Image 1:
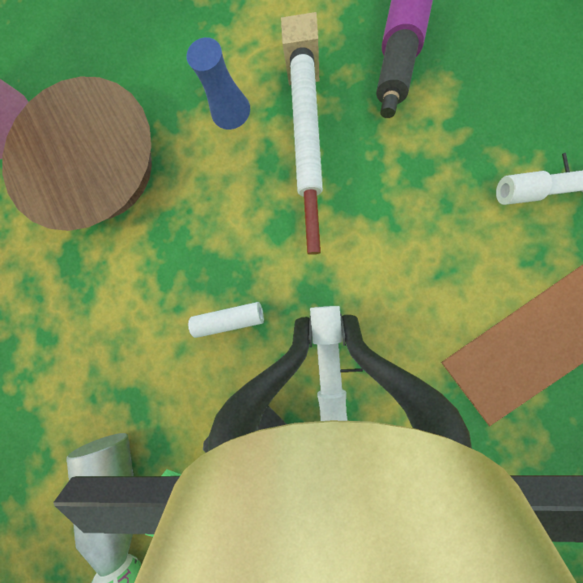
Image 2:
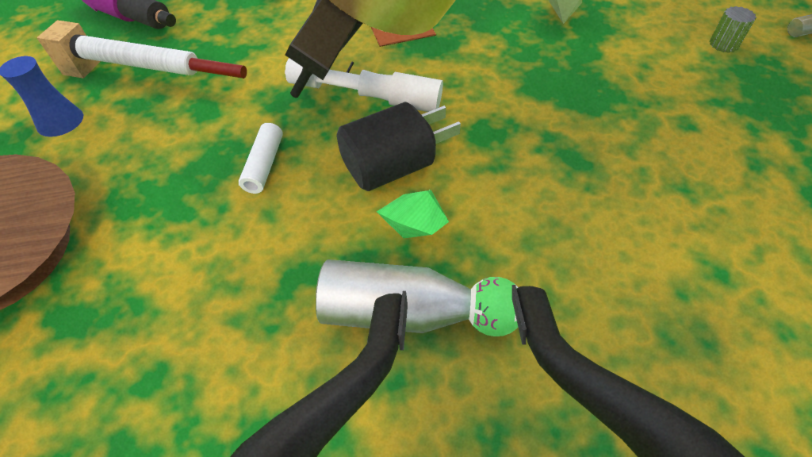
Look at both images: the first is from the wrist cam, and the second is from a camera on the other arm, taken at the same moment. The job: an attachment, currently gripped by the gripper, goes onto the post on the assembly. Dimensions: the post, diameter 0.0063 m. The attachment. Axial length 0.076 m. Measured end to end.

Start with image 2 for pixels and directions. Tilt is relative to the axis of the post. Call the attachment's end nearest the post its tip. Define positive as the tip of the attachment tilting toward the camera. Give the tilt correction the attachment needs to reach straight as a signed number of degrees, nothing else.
-2

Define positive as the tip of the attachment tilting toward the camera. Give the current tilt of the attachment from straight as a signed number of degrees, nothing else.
2

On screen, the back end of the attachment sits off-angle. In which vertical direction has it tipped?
Down

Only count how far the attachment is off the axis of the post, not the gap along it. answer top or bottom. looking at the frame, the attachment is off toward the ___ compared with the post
top

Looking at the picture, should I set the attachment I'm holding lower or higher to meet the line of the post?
lower

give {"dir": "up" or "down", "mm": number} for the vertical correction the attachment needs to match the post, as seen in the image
{"dir": "down", "mm": 4.5}
